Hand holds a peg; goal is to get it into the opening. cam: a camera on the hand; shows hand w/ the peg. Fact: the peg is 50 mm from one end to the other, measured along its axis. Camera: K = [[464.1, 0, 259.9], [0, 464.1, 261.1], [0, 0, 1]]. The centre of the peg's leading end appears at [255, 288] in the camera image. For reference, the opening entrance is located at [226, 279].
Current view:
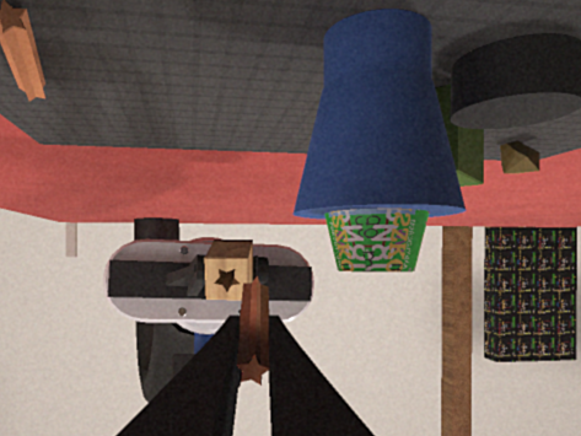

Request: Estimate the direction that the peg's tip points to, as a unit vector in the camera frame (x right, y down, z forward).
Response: [0.00, -0.31, 0.95]

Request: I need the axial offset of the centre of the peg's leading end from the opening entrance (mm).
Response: 7

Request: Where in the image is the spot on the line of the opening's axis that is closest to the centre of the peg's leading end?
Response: [224, 286]

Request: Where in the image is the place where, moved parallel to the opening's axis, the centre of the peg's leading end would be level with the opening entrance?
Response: [256, 281]

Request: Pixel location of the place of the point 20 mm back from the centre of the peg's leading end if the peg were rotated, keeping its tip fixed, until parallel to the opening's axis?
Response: [251, 314]

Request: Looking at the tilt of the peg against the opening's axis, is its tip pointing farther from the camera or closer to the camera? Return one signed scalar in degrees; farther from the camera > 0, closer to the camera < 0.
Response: 0

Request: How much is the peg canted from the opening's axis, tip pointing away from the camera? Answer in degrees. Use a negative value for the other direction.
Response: 0

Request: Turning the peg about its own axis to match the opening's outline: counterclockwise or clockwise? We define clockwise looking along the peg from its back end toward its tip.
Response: Clockwise

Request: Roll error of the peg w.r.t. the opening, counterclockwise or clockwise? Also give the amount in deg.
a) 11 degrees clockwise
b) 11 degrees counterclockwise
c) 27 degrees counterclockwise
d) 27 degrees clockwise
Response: c

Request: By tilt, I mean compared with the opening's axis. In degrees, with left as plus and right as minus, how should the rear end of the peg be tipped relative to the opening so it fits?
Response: +2°
